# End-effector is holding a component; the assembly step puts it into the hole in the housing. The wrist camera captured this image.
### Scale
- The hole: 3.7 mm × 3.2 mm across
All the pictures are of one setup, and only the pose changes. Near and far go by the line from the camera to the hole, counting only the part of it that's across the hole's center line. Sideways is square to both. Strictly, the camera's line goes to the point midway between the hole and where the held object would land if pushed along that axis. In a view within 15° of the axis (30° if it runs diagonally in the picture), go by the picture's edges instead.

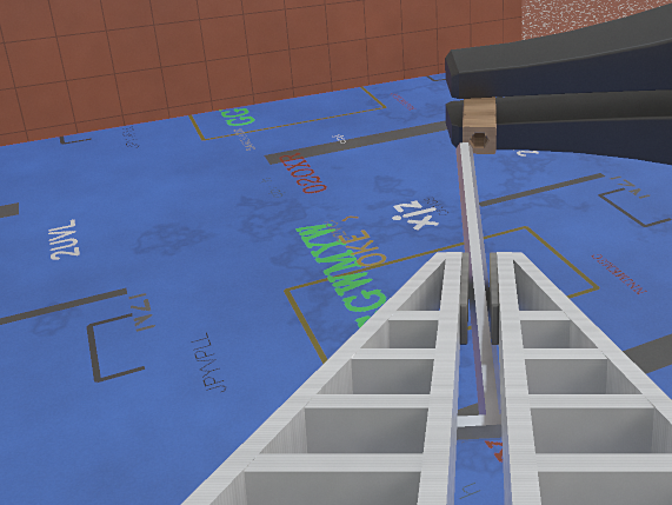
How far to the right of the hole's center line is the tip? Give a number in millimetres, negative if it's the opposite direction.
-3.1
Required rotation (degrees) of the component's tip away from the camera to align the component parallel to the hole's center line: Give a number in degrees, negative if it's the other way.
0
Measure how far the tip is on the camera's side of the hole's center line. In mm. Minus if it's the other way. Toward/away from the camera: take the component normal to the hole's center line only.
1.3
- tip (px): (464, 148)
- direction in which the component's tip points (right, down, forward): [-0.07, -0.52, 0.85]
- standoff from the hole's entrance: 5.6 mm

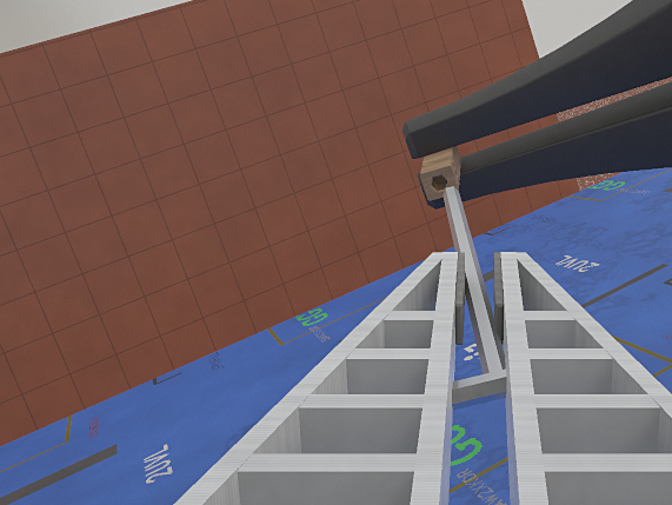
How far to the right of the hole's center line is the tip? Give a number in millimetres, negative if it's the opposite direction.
2.6
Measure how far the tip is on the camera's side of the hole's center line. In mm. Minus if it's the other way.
1.3
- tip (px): (450, 193)
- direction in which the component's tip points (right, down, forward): [-0.12, -0.30, 0.95]
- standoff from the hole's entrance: 8.9 mm

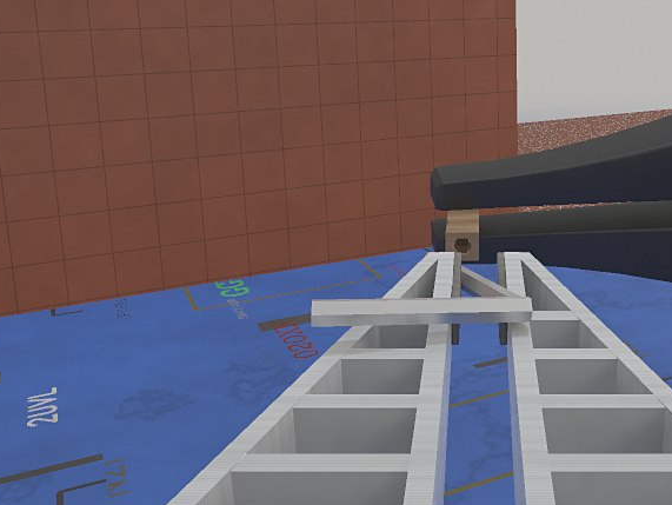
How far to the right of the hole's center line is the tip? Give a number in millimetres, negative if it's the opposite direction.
-6.3
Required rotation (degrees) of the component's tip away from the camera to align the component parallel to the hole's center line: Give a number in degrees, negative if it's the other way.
-20
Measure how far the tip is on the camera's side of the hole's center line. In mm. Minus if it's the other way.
-1.9
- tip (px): (431, 258)
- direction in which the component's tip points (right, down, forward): [-0.21, 0.03, 0.98]
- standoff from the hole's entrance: 3.4 mm

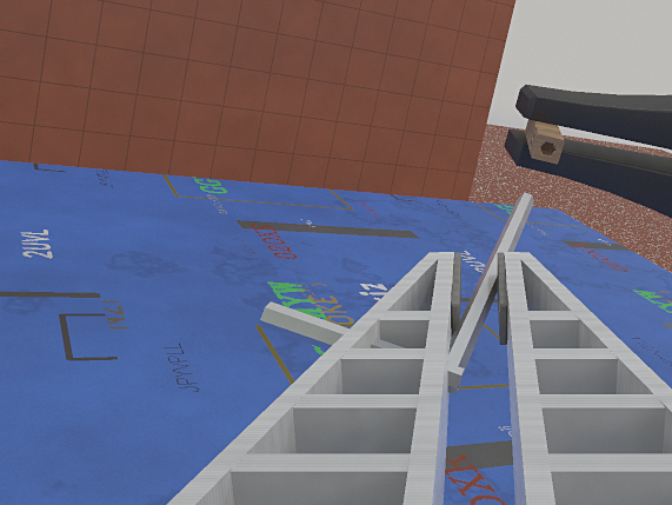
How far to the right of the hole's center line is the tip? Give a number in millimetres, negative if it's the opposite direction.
-7.6
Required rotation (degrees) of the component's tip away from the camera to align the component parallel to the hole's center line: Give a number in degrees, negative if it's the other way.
-5
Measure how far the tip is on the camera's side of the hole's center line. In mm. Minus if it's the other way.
3.0
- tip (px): (526, 199)
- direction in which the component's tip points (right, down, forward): [0.19, -0.26, 0.94]
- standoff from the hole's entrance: 37.9 mm

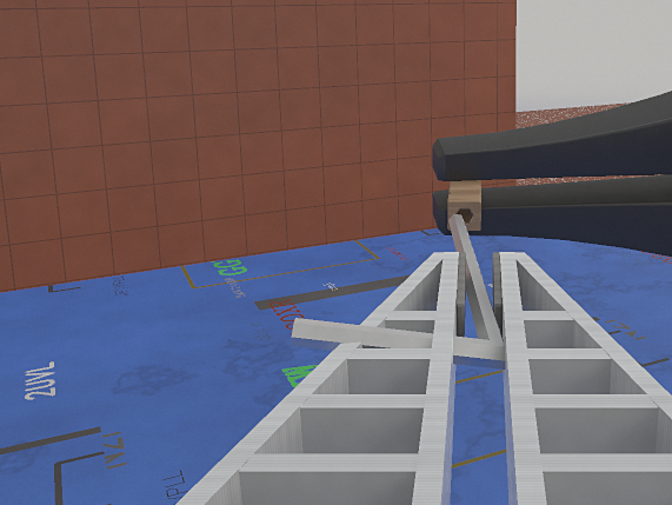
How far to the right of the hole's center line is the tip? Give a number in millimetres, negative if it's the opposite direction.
-1.6
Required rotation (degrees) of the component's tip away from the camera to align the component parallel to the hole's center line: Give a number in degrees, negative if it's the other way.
-9
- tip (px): (456, 221)
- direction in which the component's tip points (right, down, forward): [-0.09, -0.16, 0.98]
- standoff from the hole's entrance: 2.6 mm

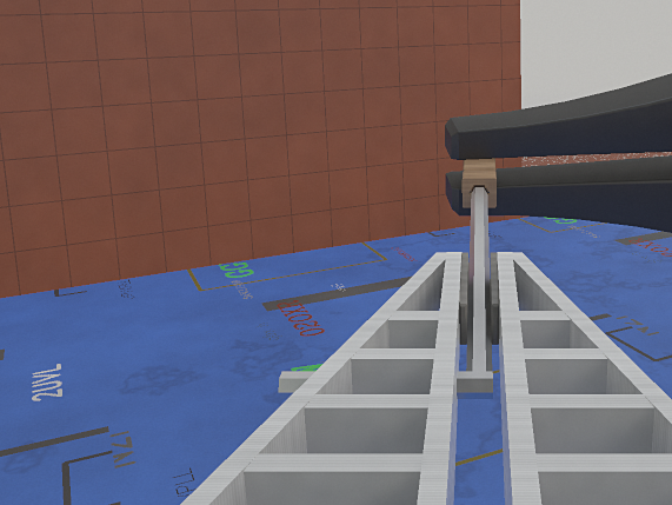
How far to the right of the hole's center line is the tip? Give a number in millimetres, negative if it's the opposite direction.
0.0
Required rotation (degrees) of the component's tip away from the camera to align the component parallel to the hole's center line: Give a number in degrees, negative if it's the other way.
0
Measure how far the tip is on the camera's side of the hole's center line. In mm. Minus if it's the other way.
0.0
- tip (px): (479, 193)
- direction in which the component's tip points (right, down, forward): [0.00, -0.30, 0.96]
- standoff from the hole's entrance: 0.1 mm

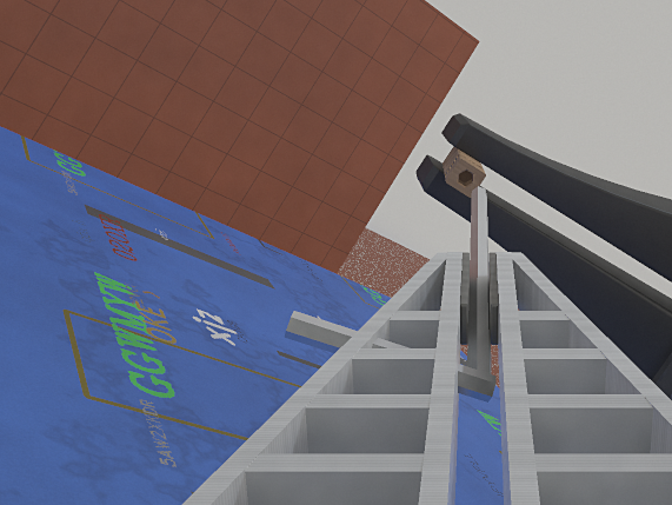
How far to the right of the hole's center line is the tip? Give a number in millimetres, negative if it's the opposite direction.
1.8
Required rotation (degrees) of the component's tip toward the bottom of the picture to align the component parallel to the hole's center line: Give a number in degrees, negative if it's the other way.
7
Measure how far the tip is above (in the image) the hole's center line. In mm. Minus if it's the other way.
0.0
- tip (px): (479, 193)
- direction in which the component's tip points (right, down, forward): [0.00, -0.30, 0.96]
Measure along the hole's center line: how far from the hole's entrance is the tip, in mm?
Unclear when looking along the axis: about 4 to 23 mm. A side view would settle it.

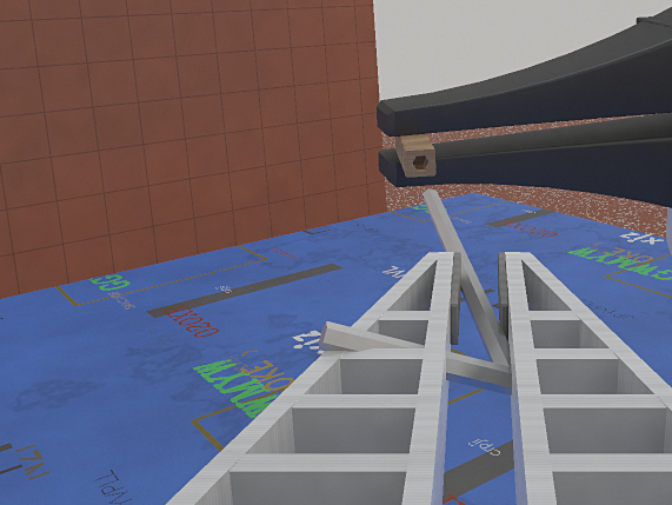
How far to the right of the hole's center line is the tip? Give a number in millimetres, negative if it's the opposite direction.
-1.0
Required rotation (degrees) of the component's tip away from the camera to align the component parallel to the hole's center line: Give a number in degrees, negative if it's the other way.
0
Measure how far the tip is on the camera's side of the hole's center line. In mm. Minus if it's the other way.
0.8
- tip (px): (429, 195)
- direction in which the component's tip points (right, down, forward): [-0.20, -0.29, 0.94]
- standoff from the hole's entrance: 23.3 mm
